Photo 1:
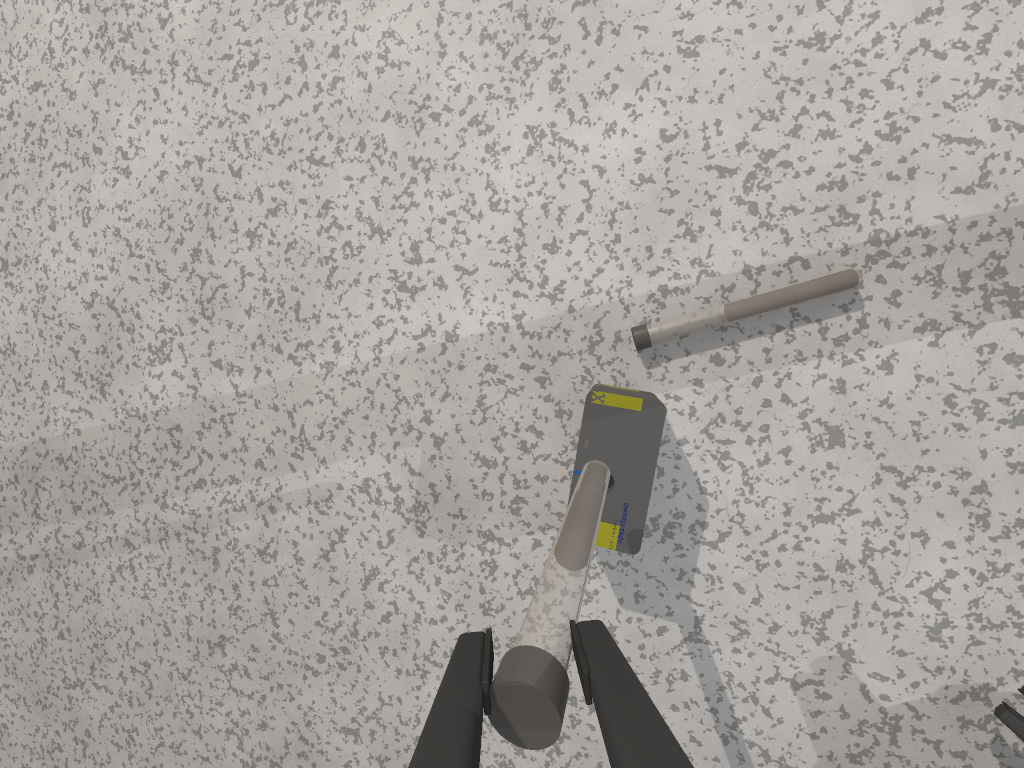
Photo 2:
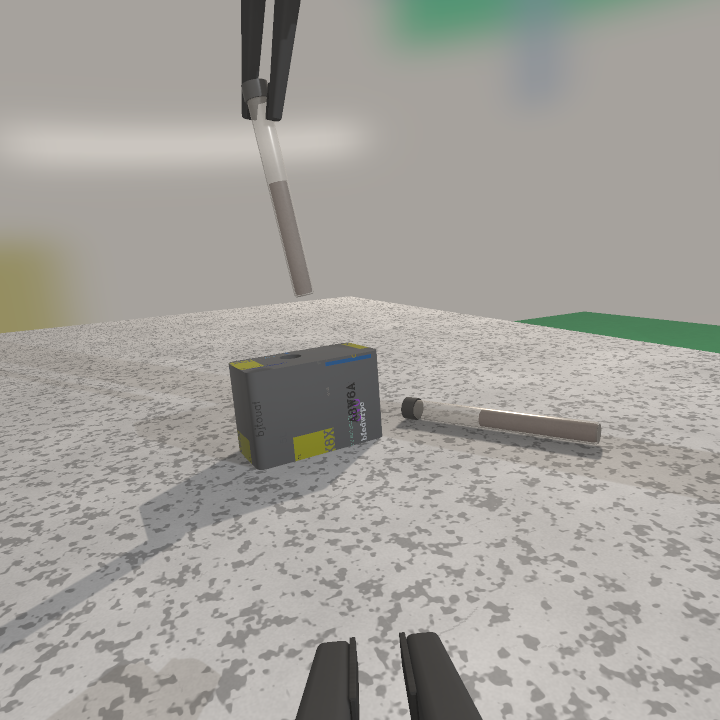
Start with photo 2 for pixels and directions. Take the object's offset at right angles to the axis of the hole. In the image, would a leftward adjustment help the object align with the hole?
Yes

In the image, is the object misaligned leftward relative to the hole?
No

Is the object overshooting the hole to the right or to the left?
right

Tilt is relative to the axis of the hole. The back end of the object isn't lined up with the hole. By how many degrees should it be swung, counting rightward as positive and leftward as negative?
+8°

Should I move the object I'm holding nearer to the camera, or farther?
I should move it nearer.

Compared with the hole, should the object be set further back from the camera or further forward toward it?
Further forward

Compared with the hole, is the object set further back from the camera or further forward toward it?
Further back
